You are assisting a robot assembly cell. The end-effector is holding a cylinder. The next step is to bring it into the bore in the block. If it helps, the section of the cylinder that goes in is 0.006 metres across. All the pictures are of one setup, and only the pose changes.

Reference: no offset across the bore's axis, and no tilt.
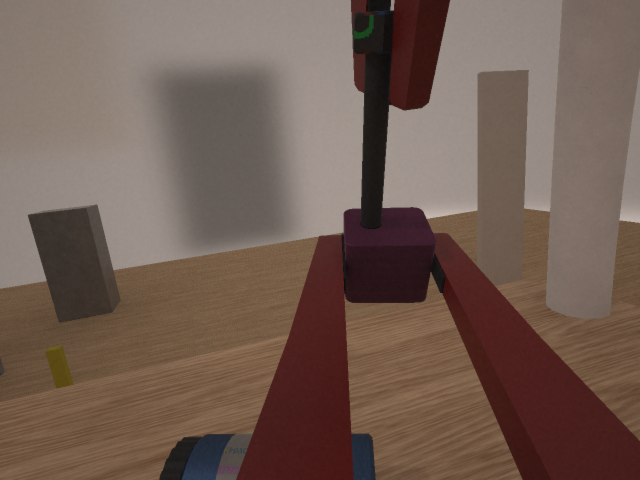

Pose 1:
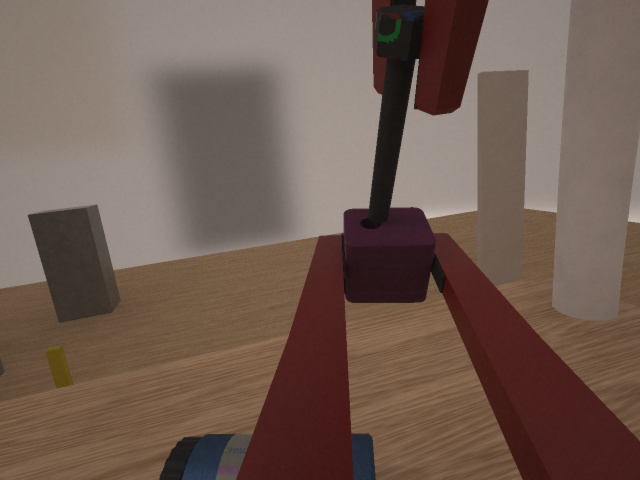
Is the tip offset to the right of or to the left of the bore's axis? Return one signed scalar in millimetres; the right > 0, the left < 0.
2.0

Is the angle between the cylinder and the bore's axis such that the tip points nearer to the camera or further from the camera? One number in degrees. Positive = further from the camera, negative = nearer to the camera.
9.2

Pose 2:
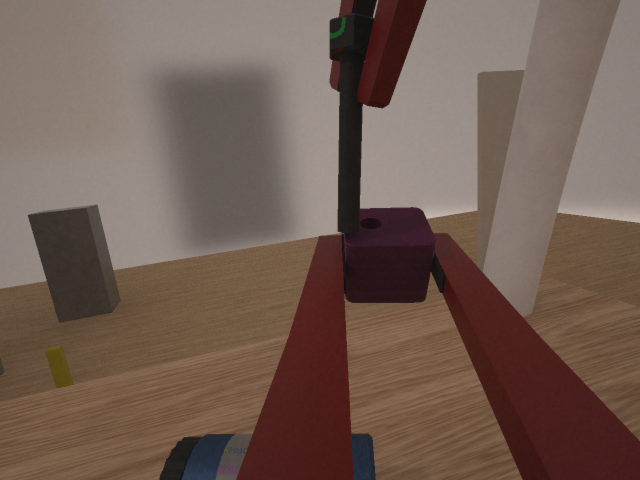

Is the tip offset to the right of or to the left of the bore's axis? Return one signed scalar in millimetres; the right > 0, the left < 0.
-6.3

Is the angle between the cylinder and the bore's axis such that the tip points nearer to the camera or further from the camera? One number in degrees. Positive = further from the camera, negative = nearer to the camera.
-22.0

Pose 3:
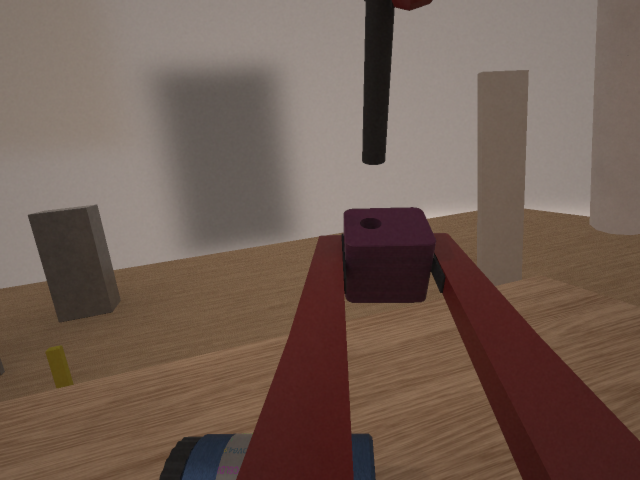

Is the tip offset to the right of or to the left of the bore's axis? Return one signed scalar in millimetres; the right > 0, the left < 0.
-0.1

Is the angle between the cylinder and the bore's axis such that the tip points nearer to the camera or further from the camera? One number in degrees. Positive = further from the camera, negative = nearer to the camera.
0.2

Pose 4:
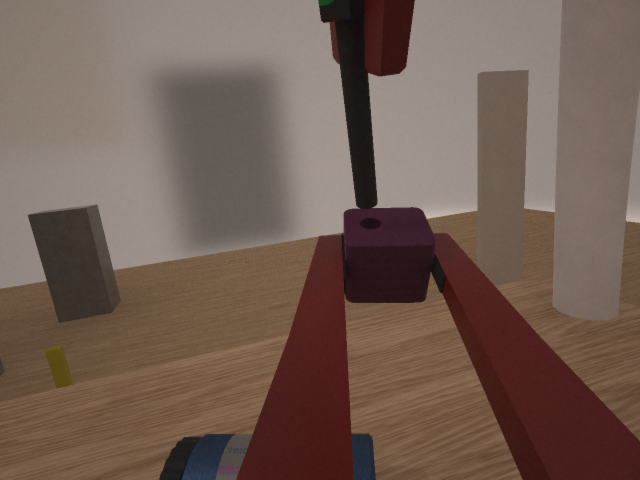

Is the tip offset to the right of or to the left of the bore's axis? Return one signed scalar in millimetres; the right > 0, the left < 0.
-1.4

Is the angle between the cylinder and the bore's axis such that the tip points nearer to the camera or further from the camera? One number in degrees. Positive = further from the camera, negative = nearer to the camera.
2.7

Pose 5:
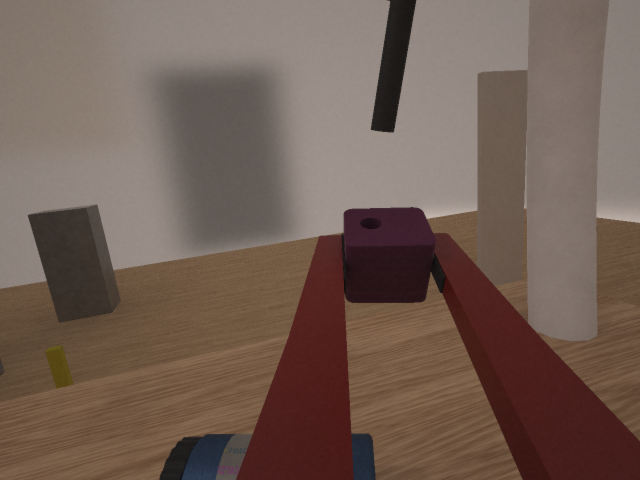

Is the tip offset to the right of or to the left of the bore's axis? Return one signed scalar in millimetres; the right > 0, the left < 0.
1.8

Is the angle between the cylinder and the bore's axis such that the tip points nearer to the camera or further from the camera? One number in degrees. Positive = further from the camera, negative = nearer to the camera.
-21.1

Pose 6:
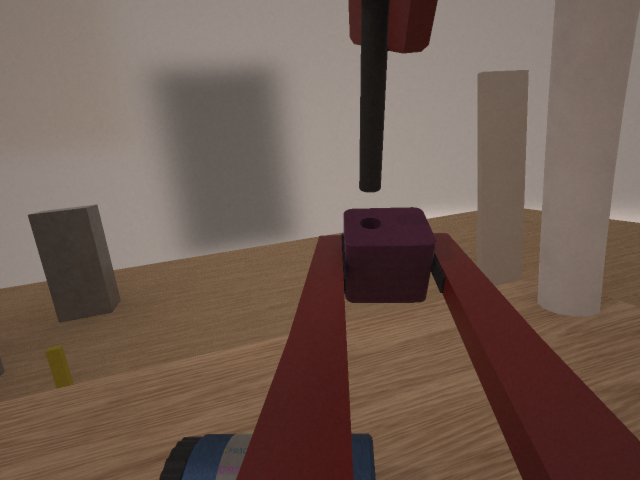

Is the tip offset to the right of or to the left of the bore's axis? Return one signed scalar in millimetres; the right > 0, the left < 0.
-0.7

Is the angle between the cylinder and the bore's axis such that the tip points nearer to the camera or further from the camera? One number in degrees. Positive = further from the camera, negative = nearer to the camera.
-0.6

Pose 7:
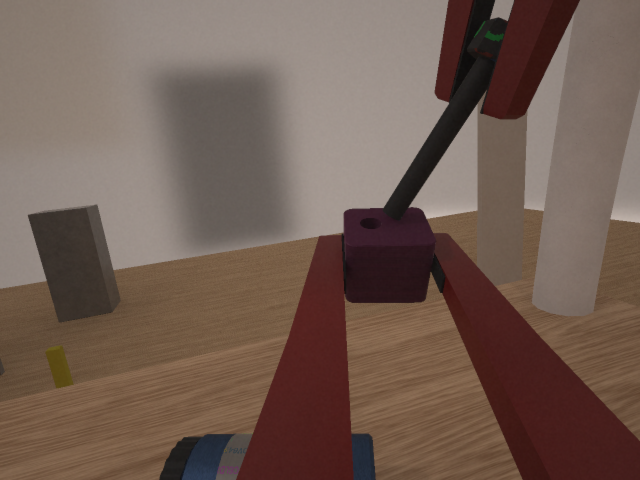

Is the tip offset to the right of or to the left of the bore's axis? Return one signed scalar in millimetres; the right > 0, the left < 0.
5.8

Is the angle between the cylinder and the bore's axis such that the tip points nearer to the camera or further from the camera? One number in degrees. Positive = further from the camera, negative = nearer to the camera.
-12.2
